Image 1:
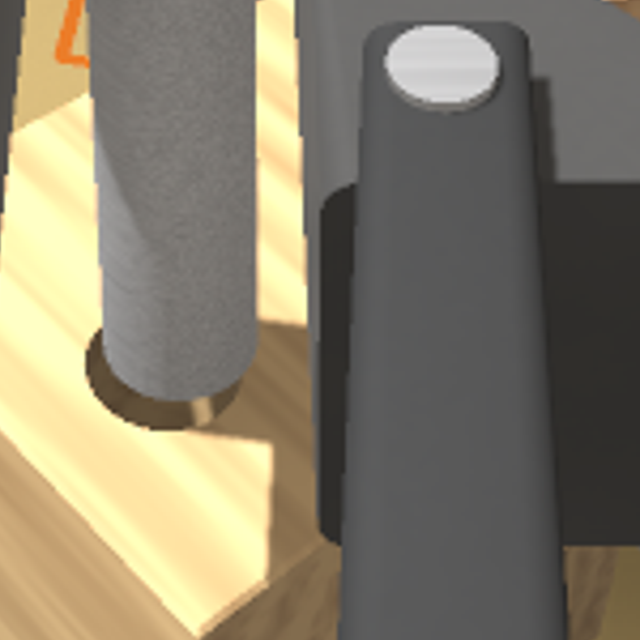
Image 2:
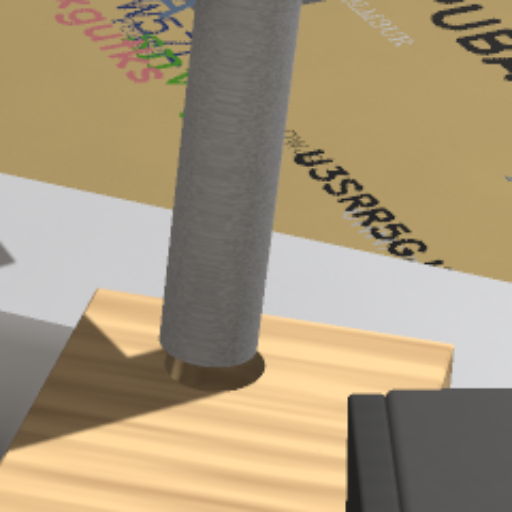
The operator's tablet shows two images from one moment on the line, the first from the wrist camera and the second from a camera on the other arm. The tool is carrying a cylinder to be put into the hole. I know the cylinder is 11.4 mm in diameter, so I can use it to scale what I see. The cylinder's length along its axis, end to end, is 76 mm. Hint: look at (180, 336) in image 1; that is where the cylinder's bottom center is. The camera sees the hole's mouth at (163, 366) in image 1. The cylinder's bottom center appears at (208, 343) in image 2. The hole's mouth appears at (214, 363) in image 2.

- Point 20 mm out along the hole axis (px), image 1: (186, 161)
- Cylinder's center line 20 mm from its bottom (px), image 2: (226, 186)
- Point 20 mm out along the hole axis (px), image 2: (220, 214)
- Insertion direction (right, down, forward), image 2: [-0.03, 0.85, 0.53]
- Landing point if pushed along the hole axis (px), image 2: (207, 366)
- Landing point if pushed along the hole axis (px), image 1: (177, 367)
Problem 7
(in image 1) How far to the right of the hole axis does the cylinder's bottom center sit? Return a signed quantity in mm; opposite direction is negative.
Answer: 1
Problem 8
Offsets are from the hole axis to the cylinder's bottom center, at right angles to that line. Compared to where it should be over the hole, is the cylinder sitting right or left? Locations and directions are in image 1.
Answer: right
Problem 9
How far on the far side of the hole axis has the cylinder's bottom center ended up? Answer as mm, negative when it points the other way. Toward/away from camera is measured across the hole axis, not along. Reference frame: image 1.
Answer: 0
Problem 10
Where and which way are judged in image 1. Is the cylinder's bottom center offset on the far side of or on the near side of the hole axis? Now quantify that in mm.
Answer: 0 mm
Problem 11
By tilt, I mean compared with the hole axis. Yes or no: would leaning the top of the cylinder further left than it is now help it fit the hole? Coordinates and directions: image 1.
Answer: no
